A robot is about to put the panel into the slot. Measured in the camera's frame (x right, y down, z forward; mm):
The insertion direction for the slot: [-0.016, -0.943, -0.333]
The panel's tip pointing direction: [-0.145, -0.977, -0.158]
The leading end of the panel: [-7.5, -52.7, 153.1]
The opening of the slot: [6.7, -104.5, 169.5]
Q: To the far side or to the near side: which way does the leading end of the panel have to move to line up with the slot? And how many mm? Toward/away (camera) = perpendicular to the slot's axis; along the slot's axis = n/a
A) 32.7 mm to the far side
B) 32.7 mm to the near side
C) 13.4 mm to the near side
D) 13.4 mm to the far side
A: A
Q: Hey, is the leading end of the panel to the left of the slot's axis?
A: Yes
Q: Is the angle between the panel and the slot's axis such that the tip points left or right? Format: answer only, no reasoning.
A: Left
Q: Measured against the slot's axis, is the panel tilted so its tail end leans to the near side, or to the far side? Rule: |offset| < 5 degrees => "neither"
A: Near side
